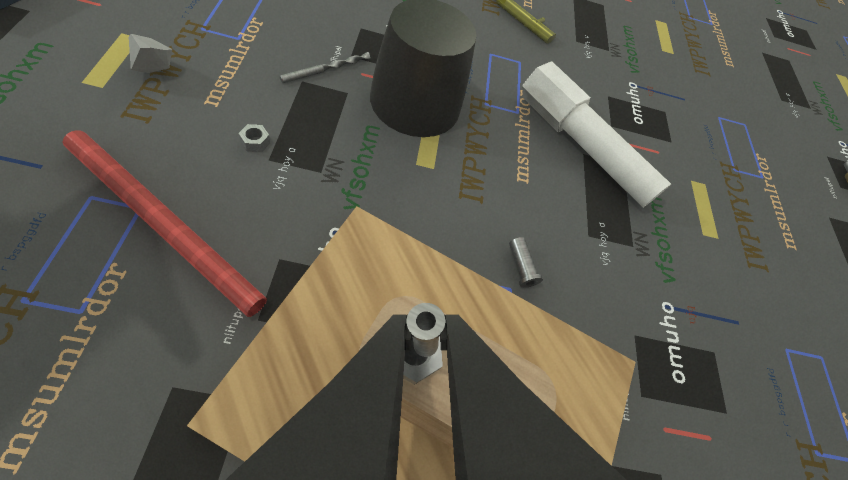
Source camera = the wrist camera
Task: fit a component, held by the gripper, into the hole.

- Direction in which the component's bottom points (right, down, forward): [0.00, 0.50, 0.87]
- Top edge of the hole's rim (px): x=415, y=336
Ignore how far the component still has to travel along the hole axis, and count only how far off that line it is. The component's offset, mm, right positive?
3 mm
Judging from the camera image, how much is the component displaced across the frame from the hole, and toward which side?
3 mm toward the right
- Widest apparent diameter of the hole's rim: 29 px
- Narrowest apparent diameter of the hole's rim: 28 px
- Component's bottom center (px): x=425, y=344
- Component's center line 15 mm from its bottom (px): x=425, y=330
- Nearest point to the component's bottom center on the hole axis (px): x=418, y=345
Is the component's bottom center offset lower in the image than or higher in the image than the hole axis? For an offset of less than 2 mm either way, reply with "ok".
ok
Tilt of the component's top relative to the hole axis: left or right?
Left
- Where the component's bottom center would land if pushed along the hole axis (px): x=422, y=349
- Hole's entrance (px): x=415, y=350
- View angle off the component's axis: 17°
